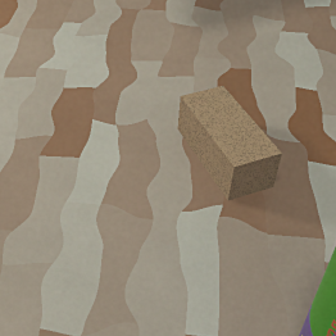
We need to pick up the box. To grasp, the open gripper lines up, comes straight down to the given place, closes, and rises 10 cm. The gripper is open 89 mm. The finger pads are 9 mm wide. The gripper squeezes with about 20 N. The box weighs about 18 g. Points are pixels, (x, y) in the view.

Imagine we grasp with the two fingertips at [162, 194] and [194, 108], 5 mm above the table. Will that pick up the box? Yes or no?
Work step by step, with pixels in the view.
Way in: clear.
The fingers overlap it by 25 mm from their tips.
They meet a corner or a slope.
That's too steep for friction to hold.
Answer: No
